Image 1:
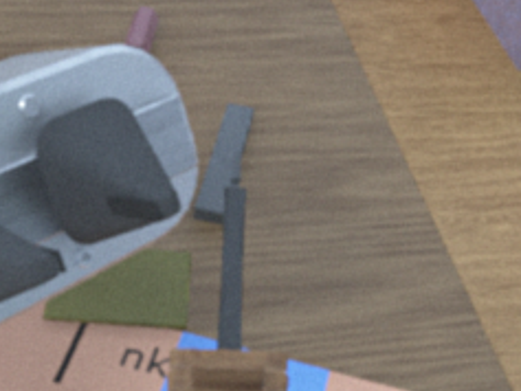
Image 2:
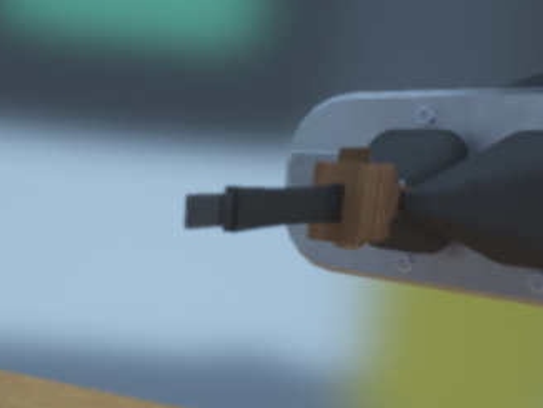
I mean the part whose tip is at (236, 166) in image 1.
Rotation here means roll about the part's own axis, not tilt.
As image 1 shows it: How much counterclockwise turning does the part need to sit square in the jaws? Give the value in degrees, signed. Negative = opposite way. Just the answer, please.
0.0
